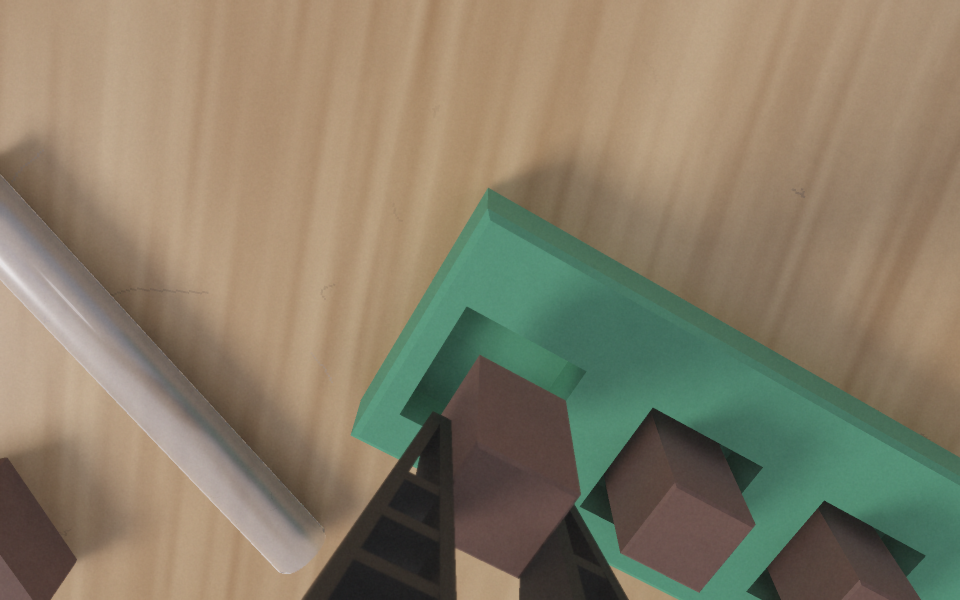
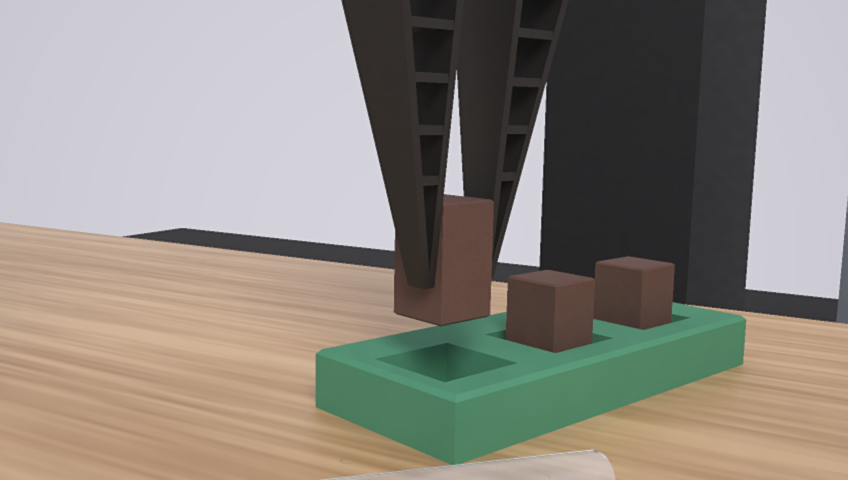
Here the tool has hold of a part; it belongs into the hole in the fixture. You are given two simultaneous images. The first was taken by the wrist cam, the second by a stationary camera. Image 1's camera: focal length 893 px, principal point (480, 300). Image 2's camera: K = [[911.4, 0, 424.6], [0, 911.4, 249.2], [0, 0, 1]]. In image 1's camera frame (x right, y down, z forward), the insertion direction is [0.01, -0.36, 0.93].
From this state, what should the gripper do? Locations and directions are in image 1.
It's lined up and straight, so push it straight in.

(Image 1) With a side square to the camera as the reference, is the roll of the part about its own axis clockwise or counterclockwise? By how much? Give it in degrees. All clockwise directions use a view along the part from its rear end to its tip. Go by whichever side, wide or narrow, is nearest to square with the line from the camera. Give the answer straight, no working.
clockwise, 31 degrees
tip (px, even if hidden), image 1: (497, 414)
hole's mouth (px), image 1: (491, 393)
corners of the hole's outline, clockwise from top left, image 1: (466, 306), (586, 371), (515, 473), (399, 414)
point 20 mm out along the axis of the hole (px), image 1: (491, 456)
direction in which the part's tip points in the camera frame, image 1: [0.01, -0.36, 0.93]
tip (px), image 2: (441, 315)
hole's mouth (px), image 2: (446, 361)
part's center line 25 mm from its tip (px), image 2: (444, 205)
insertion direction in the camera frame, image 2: [-0.02, 0.99, 0.15]
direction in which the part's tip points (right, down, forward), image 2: [-0.02, 0.99, 0.15]
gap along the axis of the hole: 10.1 mm
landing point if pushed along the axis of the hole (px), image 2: (440, 359)
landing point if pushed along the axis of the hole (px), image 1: (497, 385)
